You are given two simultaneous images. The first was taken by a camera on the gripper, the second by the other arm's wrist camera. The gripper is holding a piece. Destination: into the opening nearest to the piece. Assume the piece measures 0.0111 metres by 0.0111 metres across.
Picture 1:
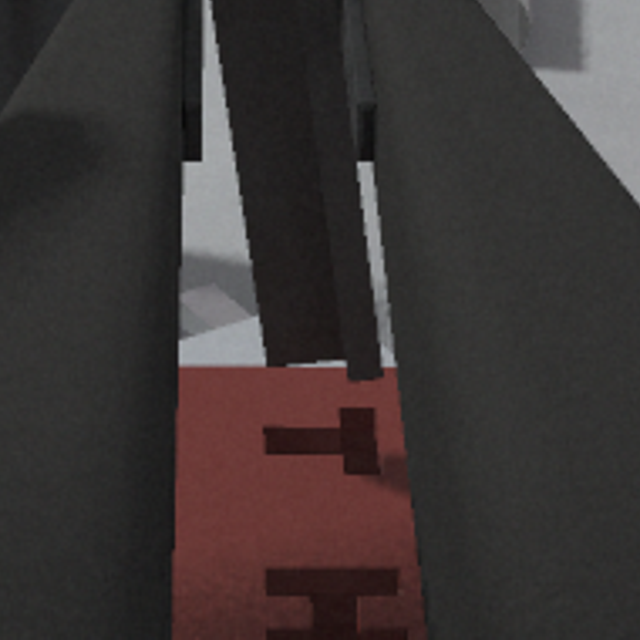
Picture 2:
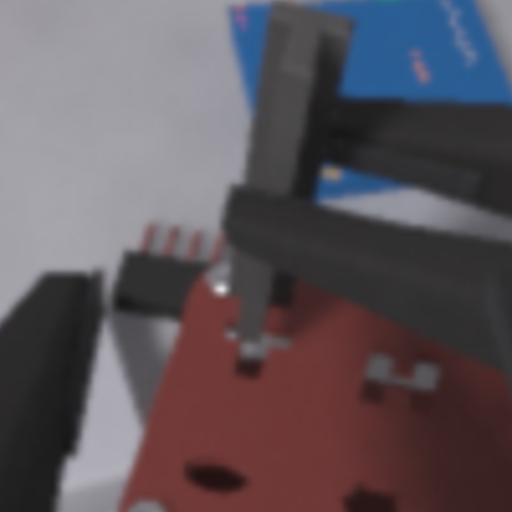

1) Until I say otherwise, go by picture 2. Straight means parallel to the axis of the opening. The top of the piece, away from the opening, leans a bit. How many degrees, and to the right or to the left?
5° to the right
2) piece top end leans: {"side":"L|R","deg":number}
{"side":"R","deg":5}
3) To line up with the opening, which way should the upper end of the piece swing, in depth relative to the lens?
Away from the lens
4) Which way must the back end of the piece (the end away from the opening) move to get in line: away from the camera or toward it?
Away from the camera
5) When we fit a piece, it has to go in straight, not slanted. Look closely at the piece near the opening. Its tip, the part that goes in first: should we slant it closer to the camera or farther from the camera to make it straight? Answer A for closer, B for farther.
A
